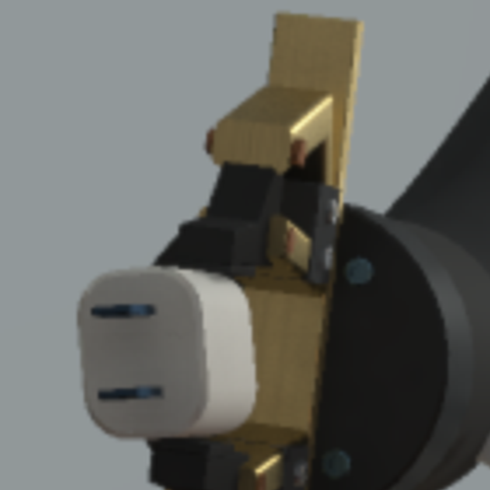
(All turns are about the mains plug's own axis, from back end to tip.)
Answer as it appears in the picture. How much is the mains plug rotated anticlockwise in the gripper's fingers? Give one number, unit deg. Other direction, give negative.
12
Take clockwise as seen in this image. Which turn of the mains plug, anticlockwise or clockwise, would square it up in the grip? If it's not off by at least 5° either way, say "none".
Clockwise
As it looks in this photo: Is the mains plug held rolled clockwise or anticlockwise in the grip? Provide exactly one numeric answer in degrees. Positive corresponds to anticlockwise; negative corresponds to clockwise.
12
